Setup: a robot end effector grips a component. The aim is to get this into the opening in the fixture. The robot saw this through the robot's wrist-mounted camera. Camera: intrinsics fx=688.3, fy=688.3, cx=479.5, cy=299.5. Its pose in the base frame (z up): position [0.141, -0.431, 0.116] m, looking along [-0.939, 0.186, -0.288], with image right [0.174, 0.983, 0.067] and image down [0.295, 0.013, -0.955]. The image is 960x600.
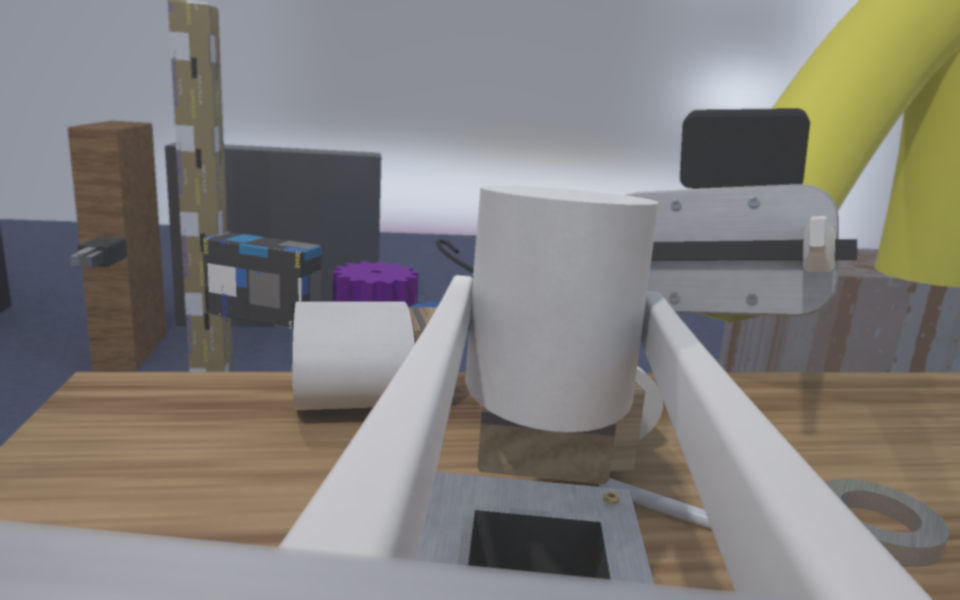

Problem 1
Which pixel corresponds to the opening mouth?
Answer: (538, 556)

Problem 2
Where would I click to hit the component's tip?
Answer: (540, 452)

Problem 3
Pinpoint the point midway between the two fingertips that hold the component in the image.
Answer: (554, 301)

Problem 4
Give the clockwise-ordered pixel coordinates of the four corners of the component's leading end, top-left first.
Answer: (486, 425), (592, 435), (604, 484), (480, 472)

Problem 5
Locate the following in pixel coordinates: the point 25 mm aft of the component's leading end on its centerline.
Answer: (551, 345)

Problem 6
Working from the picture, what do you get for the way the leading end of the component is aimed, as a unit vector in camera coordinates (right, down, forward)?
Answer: [-0.08, 0.98, 0.20]

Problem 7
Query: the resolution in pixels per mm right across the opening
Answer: 4.8

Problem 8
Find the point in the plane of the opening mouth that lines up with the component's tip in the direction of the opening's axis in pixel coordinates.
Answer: (534, 514)

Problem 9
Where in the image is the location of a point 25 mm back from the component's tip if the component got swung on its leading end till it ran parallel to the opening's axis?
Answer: (551, 349)

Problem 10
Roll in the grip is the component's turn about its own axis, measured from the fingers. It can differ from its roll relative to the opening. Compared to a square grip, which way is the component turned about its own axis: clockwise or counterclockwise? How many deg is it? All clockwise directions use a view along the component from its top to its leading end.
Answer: 0°

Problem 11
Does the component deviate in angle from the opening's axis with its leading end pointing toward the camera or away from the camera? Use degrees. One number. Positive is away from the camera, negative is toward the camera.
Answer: -5

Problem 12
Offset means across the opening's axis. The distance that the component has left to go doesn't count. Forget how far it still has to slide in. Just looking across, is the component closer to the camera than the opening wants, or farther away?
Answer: farther away

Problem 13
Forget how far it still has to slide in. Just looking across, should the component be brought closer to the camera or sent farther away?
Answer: closer

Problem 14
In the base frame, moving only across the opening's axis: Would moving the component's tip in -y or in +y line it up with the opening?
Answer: -y

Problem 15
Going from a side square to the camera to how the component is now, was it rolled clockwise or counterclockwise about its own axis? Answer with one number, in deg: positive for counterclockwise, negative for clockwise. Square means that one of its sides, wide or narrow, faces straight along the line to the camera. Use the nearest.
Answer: +4

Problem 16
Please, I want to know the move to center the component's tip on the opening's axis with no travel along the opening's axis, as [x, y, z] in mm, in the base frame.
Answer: [14.9, -2.8, 0.0]

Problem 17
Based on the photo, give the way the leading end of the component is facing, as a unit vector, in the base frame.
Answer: [0.09, -0.03, -1.00]
